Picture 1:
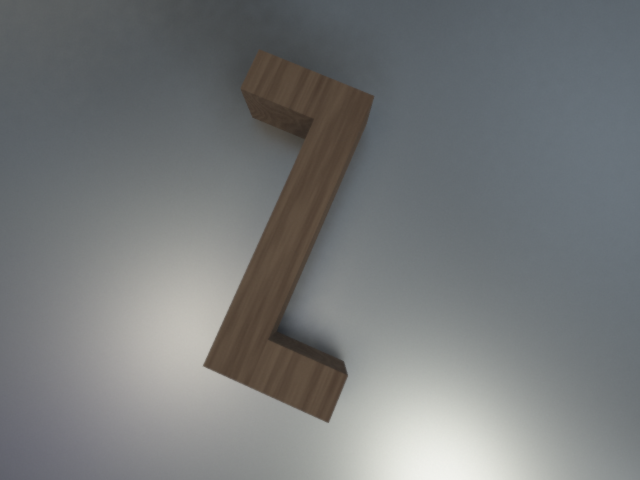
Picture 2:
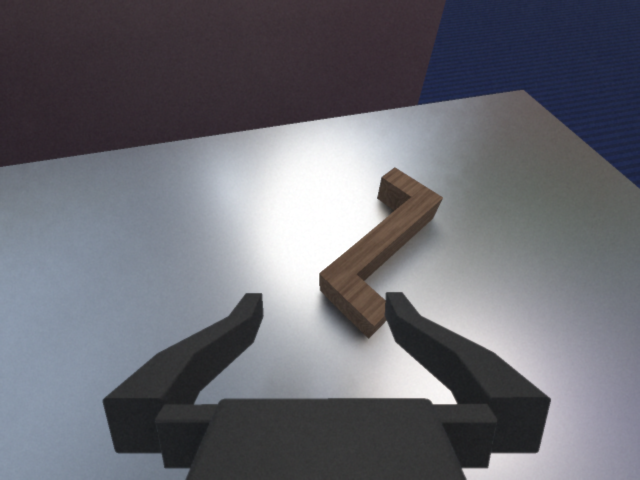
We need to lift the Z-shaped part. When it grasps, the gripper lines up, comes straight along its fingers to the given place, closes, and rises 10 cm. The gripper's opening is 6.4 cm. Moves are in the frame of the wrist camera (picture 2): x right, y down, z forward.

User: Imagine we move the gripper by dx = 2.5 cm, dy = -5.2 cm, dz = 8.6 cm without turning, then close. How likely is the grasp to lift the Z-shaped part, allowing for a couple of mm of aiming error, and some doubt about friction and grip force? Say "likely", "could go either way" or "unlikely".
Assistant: unlikely

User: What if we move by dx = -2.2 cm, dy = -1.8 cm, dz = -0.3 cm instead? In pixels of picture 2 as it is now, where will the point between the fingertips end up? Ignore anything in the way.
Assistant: (282, 271)

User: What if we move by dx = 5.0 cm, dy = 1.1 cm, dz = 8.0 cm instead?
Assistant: (385, 297)

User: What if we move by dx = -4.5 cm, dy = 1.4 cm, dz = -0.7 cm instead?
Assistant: (234, 336)

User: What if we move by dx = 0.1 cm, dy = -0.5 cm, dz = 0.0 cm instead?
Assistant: (325, 295)

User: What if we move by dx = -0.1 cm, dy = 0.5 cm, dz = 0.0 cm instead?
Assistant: (322, 315)

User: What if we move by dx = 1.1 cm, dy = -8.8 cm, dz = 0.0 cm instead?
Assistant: (345, 136)

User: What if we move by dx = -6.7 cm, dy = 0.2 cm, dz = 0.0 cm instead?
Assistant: (195, 308)

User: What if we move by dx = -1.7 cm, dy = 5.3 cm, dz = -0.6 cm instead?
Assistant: (289, 412)
